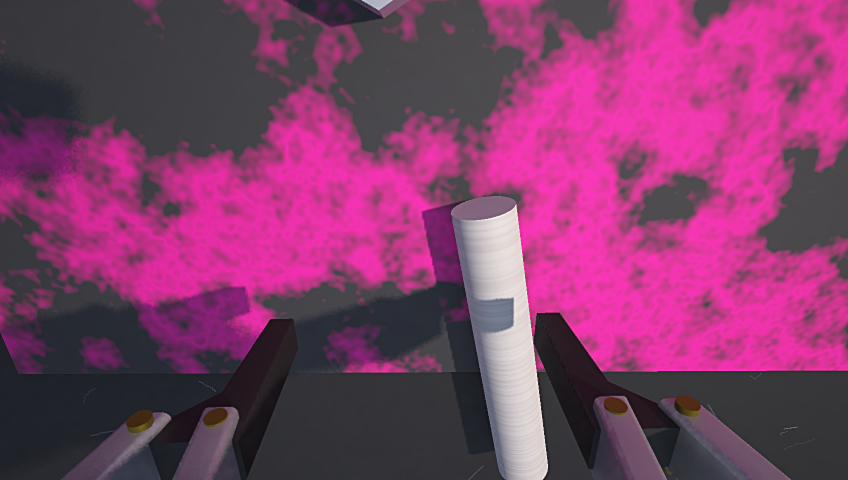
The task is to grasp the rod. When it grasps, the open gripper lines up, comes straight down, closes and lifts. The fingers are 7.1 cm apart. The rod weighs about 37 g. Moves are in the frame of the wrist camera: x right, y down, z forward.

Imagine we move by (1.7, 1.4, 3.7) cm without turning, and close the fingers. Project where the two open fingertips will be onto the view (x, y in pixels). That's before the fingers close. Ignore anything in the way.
(369, 351) and (554, 346)

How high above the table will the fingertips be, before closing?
0.8 cm

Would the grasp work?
Yes.

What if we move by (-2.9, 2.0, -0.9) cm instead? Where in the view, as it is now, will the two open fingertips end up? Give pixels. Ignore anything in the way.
(182, 416) and (440, 408)

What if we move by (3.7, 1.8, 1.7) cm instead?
(422, 378) and (632, 372)

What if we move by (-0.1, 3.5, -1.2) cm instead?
(280, 475) and (543, 467)
